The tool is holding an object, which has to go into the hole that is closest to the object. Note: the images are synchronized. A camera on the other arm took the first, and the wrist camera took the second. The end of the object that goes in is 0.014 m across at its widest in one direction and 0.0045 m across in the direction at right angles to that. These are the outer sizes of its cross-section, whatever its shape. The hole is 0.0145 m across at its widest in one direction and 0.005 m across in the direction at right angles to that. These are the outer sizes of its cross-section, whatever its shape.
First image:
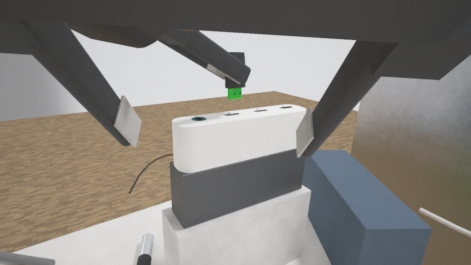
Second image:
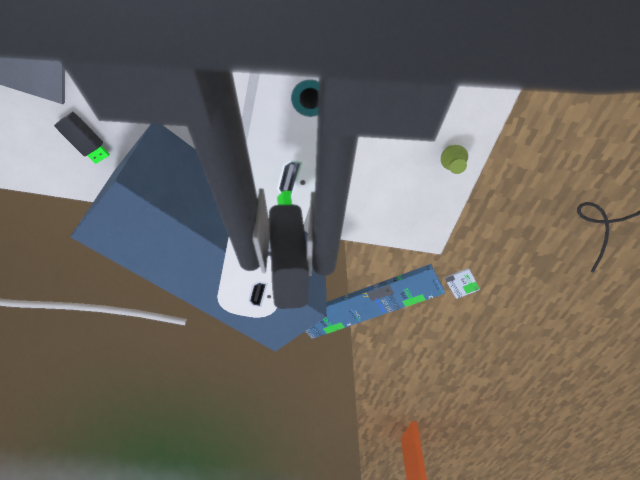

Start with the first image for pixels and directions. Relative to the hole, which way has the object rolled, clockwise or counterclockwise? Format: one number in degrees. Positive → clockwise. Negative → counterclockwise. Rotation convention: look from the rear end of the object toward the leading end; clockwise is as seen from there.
-13
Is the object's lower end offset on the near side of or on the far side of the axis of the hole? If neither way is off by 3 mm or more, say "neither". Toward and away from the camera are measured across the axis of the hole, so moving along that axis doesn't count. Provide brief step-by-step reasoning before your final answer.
The first image: leading end at (235, 98), hole at (232, 114)
The second image: leading end at (284, 207), hole at (288, 179)
Let g be the gap along the axis, d the offset away from the first image's camera, and s the offset to the right in the first image
s ≈ 2.7 mm
In the first image it looks 13.5 mm out along the axis: 0.96 g + 0.27 d = 13.5
In the second image it looks -0.6 mm across the axis (right is positive): 0.76 d - 0.65 s = -0.6
Solving: g = 13.6 mm, d = 1.5 mm
Final answer: neither
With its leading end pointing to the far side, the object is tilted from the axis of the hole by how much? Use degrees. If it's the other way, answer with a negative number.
-6
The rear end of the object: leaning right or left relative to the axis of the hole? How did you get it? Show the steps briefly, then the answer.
Leading end at (235, 98)
30 mm back along its center line: (234, 61)
If it were straight, that would be at (237, 62)
The difference has a component of 2.2 px left
At about 1.23 px/mm, that's 2.2 / 1.23 = 1.8 mm
Its rear end leans asin(1.8 / 30) = 3° that way, so its leading end points right
Final answer: left
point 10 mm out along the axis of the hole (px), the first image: (232, 103)
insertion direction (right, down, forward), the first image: [-0.04, 0.95, 0.32]
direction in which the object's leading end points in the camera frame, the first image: [0.02, 0.97, 0.23]
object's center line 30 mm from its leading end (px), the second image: (289, 270)
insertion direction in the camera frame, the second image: [0.00, -0.64, 0.77]
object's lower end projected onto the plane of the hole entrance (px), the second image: (286, 185)
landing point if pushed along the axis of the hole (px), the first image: (235, 114)
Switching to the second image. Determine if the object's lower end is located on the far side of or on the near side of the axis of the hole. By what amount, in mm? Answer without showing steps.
far side, 3.0 mm
